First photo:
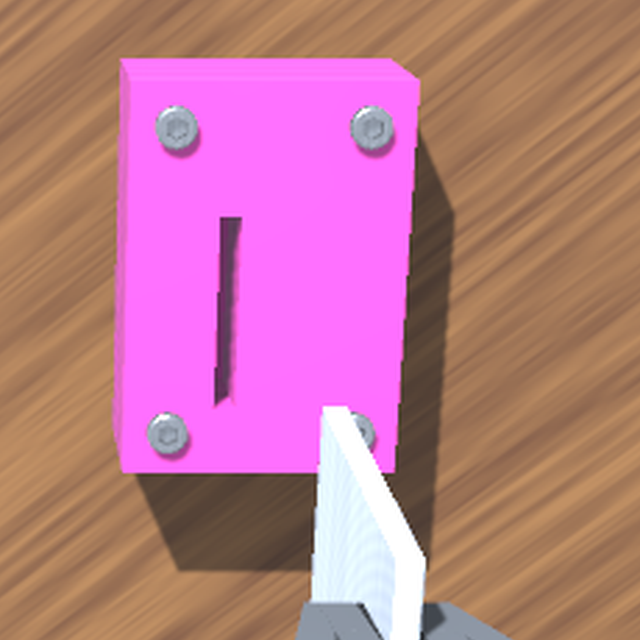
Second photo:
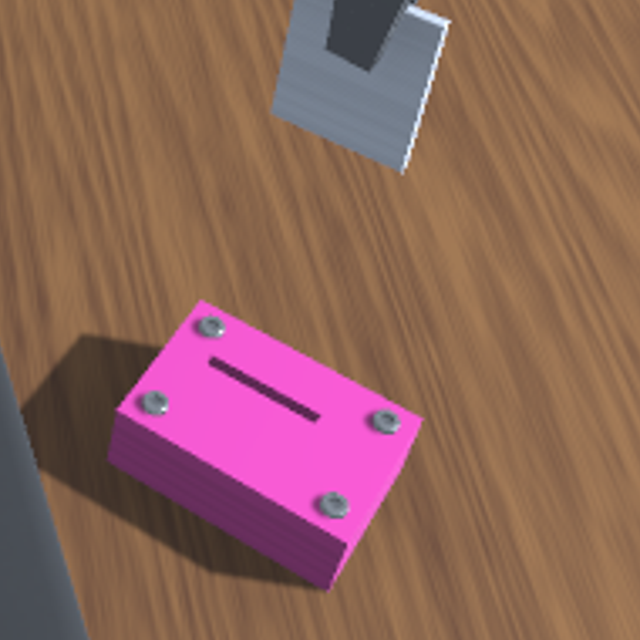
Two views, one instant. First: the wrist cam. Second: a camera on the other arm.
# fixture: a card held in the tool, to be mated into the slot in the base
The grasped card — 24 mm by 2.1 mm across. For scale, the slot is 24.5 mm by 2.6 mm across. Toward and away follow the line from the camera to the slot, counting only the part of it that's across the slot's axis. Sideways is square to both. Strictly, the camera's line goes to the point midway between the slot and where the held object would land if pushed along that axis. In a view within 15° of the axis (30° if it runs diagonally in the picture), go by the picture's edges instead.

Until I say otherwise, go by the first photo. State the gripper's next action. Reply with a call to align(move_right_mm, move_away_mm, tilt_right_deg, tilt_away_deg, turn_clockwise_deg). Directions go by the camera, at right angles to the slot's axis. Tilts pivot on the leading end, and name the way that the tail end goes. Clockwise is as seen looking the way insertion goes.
align(-0.1, -0.1, 1, -2, 0)
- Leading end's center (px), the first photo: [326, 533]
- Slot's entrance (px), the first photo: [227, 314]
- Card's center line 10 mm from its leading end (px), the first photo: [346, 582]
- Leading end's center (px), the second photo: [337, 140]
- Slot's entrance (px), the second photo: [262, 388]
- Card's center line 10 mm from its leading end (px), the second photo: [348, 96]
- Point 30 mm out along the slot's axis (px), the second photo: [291, 293]
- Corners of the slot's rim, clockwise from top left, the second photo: [211, 354], [321, 415], [315, 424], [205, 362]
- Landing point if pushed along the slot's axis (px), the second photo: [261, 388]
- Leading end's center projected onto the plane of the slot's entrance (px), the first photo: [228, 315]
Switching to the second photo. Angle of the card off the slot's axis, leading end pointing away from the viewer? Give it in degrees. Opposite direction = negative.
0
